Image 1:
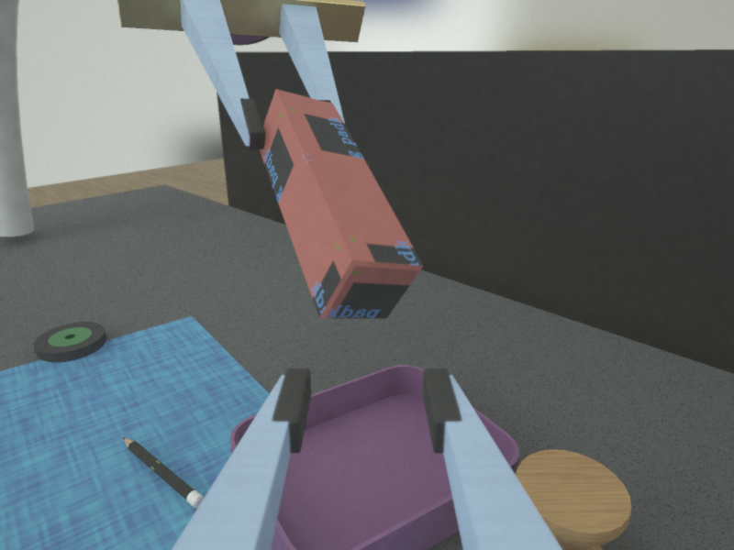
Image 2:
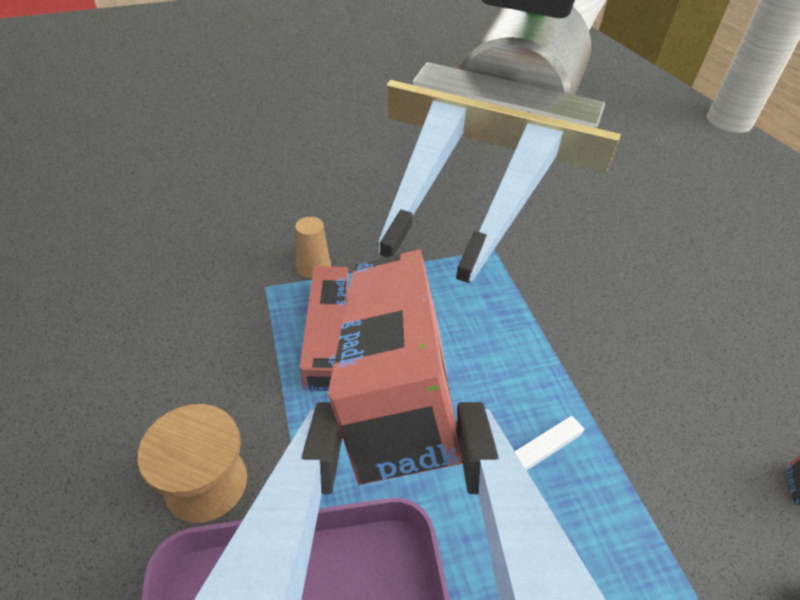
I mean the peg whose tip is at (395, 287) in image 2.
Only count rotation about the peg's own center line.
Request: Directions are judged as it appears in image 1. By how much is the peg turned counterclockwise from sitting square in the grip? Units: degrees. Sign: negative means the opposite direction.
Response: -14
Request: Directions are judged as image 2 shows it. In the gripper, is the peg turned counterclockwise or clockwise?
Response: counterclockwise
